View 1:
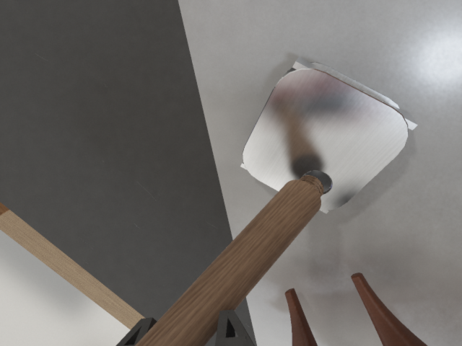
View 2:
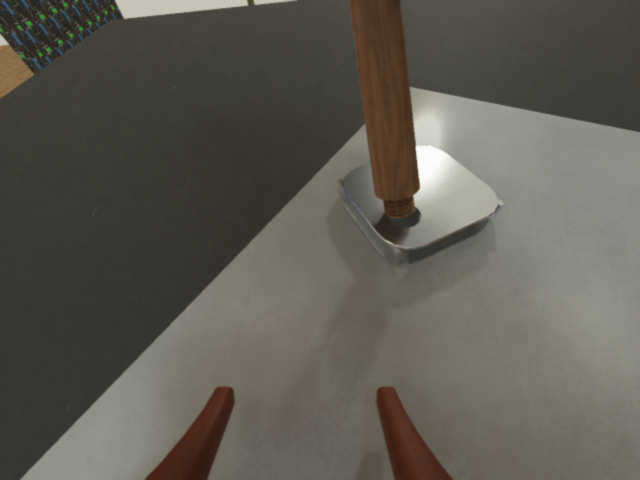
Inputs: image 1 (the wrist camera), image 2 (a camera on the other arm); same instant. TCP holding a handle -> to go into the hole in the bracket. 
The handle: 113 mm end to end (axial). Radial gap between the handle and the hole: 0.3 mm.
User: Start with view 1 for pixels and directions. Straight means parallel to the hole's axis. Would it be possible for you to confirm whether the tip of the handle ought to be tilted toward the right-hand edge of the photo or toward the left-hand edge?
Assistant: It ought to be tilted toward the left-hand edge.
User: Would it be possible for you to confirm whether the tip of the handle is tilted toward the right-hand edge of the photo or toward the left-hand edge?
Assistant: It is tilted toward the right-hand edge.
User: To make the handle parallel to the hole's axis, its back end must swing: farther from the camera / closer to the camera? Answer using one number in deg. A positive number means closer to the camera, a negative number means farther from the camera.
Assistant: -4
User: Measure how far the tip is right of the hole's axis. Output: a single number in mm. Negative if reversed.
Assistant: -3
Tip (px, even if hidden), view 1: (310, 186)
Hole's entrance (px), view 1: (316, 183)
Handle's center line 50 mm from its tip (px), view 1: (266, 237)
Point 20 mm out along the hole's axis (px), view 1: (313, 205)
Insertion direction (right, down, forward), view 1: [0.34, -0.55, 0.76]
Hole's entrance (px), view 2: (404, 214)
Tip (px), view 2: (399, 210)
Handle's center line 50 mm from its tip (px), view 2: (387, 114)
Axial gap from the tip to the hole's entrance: 3 mm
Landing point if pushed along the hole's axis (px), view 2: (398, 213)
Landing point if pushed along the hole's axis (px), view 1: (311, 184)
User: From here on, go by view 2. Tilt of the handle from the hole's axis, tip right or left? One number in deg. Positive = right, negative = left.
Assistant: +16
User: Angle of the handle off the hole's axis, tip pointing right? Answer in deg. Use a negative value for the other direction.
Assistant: +16
